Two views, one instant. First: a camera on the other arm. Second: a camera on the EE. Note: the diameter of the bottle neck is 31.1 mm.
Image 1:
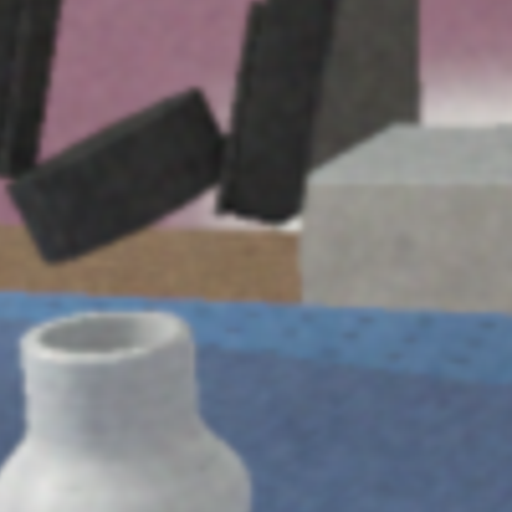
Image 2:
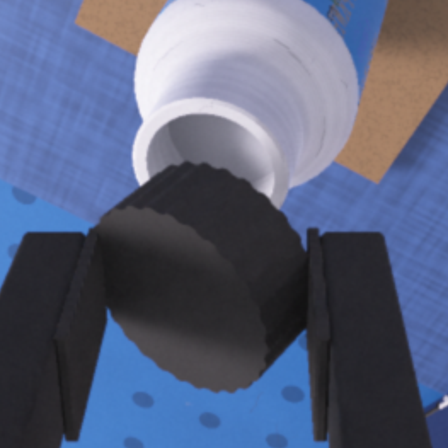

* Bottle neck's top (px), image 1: [106, 332]
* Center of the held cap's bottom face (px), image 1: [140, 214]
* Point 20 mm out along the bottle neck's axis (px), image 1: [97, 225]
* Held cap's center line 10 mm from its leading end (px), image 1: [115, 162]
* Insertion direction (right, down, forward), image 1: [0.08, 0.96, 0.26]
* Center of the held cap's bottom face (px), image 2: [226, 255]
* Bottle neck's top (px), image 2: [209, 171]
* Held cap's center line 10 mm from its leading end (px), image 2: [192, 287]
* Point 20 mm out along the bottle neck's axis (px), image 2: [182, 230]
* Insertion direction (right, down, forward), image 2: [0.21, -0.59, 0.78]
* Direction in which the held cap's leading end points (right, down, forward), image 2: [0.56, -0.53, 0.63]
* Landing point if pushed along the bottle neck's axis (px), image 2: [253, 187]
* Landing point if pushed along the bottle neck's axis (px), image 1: [150, 336]
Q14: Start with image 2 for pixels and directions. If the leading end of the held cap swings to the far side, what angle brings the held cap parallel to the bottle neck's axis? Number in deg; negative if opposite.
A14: 11
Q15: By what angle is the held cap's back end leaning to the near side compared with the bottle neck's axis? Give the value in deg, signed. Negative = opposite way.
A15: -11
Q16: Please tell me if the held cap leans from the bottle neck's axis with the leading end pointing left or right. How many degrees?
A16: 20° right
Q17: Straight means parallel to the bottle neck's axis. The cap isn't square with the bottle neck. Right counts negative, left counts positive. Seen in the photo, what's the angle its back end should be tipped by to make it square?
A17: -20°
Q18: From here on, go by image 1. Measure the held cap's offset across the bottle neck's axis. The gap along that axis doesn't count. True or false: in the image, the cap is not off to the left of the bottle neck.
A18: True
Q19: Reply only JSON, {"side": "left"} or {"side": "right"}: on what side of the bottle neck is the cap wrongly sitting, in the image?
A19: {"side": "right"}
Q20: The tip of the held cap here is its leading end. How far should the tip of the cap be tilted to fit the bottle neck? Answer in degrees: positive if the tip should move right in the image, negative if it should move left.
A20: -22°
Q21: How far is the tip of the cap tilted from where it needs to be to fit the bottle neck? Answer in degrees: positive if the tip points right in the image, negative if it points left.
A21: +22°
